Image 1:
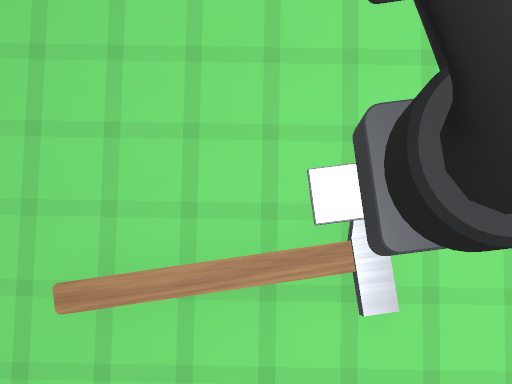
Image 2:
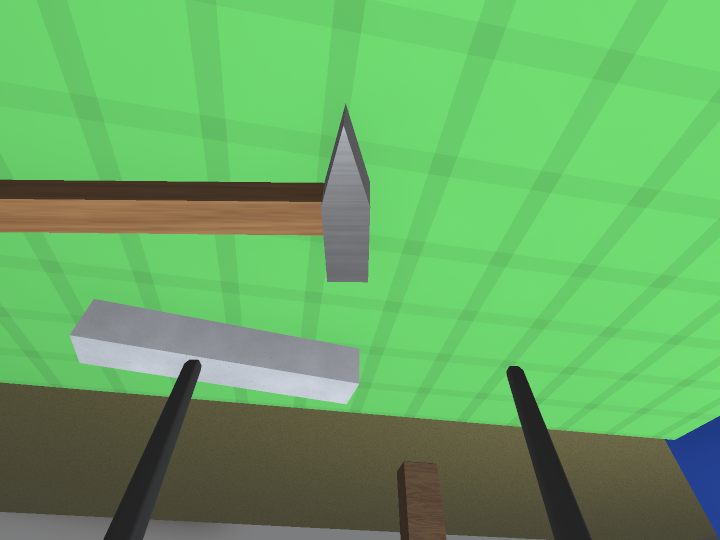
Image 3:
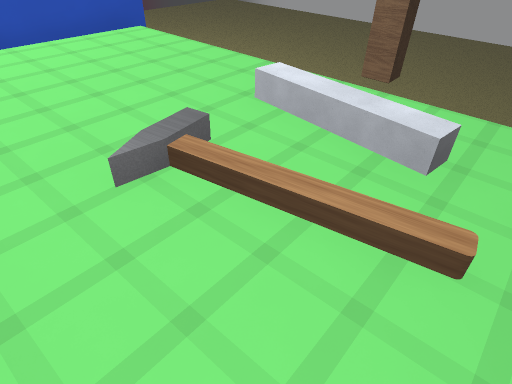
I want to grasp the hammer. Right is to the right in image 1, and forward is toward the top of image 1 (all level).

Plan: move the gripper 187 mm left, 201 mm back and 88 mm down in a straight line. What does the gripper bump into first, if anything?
Nothing
